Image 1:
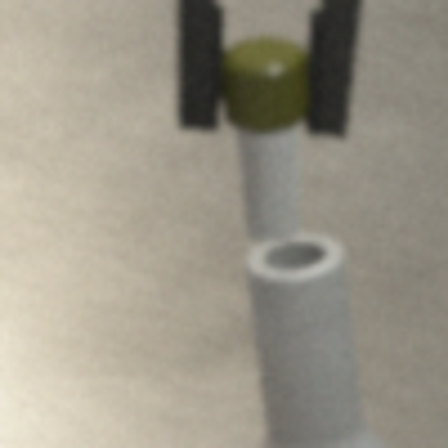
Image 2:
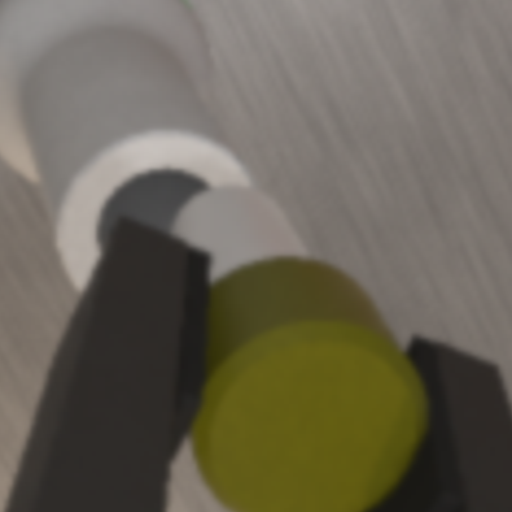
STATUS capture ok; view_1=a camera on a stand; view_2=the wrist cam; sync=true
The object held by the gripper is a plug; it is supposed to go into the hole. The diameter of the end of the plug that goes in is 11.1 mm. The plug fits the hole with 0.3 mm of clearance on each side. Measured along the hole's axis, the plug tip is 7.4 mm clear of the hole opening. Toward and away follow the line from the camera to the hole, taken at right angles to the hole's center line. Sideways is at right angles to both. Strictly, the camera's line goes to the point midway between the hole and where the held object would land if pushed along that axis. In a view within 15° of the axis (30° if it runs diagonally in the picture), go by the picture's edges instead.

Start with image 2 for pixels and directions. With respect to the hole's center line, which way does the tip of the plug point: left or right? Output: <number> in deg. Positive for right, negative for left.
+2
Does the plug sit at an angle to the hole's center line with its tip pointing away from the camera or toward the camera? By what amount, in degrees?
away, 2°
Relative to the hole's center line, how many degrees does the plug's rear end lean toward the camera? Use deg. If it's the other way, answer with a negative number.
+2
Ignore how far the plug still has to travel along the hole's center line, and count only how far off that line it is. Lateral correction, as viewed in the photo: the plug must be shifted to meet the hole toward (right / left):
Left
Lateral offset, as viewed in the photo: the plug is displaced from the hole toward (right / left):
Right
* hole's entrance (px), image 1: [294, 256]
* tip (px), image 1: [273, 230]
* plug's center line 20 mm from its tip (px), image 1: [267, 130]
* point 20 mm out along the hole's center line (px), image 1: [283, 158]
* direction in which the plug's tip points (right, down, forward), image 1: [0.01, 0.88, 0.48]
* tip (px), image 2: [229, 240]
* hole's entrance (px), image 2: [162, 230]
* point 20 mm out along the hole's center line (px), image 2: [206, 325]
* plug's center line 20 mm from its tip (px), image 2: [271, 337]
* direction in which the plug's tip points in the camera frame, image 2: [-0.17, -0.37, 0.91]
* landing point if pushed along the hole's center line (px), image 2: [212, 208]
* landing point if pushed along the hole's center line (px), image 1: [277, 266]
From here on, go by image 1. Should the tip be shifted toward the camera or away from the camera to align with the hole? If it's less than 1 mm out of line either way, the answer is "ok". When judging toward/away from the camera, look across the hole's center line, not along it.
away
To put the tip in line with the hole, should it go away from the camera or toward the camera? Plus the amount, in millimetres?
away, 3.3 mm
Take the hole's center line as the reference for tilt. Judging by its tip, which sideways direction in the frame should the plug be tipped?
Right
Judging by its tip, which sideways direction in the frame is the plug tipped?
Left
